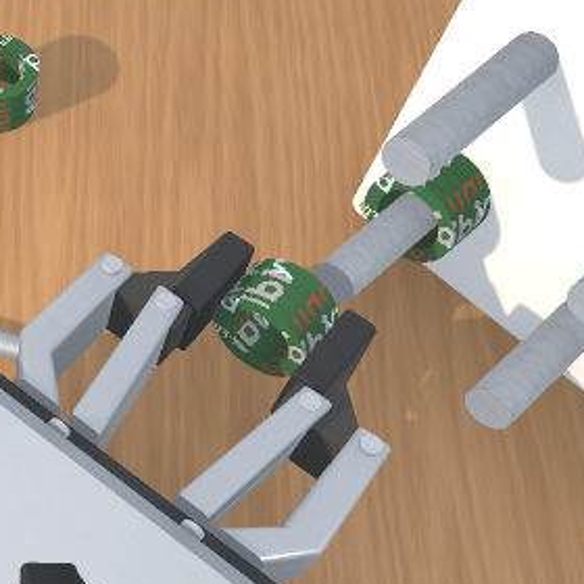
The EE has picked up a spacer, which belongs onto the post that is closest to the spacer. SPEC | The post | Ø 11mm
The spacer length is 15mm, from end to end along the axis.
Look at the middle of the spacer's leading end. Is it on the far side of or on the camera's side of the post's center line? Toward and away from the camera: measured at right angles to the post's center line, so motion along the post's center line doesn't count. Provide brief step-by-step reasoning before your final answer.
Leading end at [292, 298], post at [334, 282]
Gap along the axis ≈ 8.5 mm
Pushed straight on, it lands at [315, 278]
Its miss has a component of 10.6 px away from the camera
Scale that way ≈ 2.56 px/mm
Offset = 10.6 / 2.56 = 4.1 mm
Final answer: Far side
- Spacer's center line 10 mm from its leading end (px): [268, 325]
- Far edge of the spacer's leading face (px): [269, 317]
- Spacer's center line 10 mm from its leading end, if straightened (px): [263, 322]
